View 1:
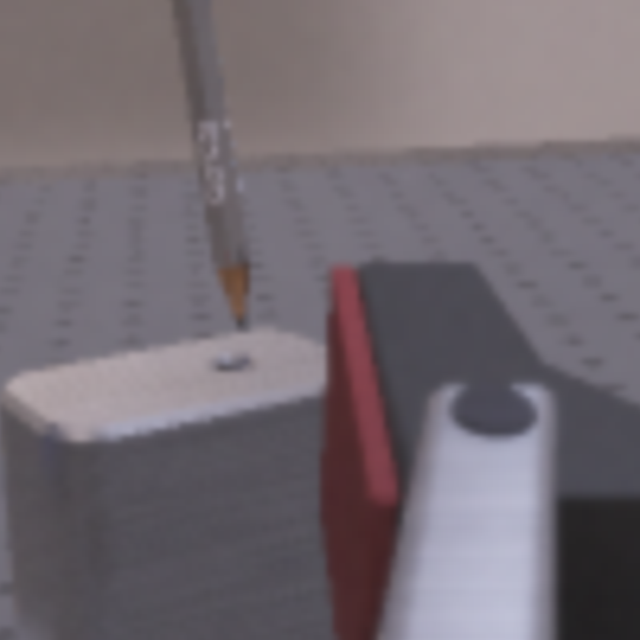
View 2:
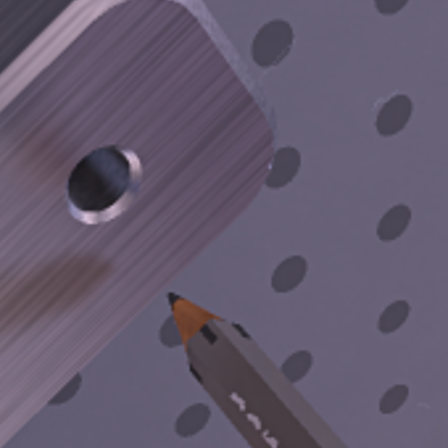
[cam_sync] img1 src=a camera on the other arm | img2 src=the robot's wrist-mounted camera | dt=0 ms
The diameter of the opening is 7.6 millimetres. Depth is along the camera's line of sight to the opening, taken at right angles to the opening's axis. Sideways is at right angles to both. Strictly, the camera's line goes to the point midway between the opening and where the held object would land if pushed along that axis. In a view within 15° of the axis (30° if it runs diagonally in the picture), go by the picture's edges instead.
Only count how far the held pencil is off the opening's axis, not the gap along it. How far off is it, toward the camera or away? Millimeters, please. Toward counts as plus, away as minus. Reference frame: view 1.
+9.8 mm

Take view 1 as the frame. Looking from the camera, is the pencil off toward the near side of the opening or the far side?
Near side

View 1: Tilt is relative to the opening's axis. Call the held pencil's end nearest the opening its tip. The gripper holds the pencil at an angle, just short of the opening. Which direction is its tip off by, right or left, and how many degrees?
Right, 7 degrees

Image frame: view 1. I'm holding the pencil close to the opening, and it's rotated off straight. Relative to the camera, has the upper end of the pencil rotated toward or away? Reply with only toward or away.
away

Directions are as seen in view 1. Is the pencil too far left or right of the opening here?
right

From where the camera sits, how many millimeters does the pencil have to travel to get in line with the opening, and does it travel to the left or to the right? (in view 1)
2.0 mm, to the left
